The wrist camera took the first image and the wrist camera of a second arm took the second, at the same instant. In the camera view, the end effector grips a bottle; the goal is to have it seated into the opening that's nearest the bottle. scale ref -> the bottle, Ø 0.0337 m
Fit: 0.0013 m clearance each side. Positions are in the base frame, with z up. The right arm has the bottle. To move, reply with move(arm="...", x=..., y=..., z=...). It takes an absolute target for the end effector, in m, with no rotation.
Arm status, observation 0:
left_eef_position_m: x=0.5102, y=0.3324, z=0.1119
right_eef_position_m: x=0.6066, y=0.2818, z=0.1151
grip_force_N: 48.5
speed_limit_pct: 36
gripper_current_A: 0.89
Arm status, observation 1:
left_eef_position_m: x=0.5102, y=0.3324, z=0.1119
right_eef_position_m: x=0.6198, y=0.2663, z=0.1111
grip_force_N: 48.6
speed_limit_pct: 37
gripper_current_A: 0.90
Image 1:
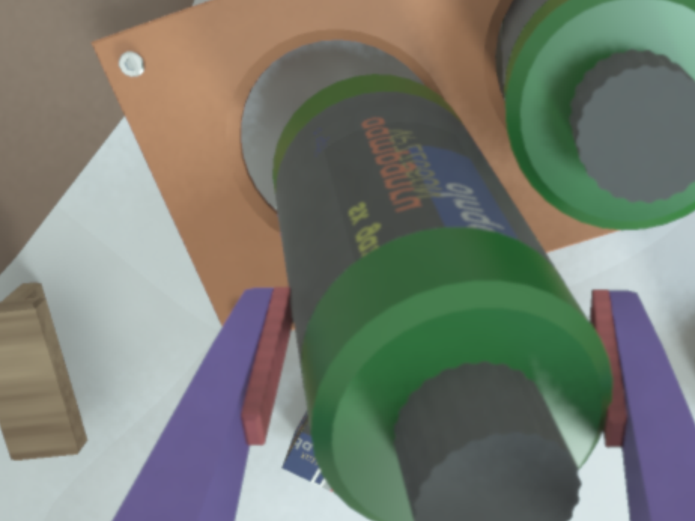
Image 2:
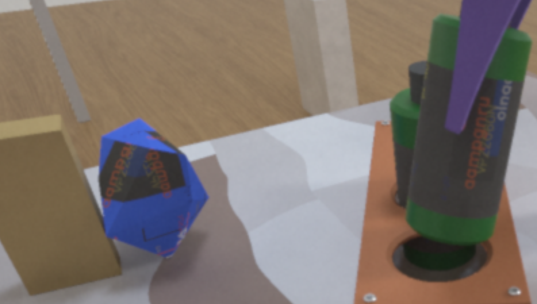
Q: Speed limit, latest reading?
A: 37%

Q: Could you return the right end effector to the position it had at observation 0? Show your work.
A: Now at x=0.6198, y=0.2663, z=0.1111
Move by x=-0.0132, y=0.0155, z=0.0040
x: 0.6198 - 0.0132 = 0.6066
y: 0.2663 + 0.0155 = 0.2818
z: 0.1111 + 0.0040 = 0.1151
Answer: move(arm="right", x=0.6066, y=0.2818, z=0.1151)

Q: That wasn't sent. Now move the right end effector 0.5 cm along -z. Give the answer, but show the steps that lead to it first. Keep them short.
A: Now at x=0.6198, y=0.2663, z=0.1111
Move by x=0.0000, y=0.0000, z=-0.0050
x: 0.6198 + 0.0000 = 0.6198
y: 0.2663 + 0.0000 = 0.2663
z: 0.1111 - 0.0050 = 0.1061
Answer: move(arm="right", x=0.6198, y=0.2663, z=0.1061)
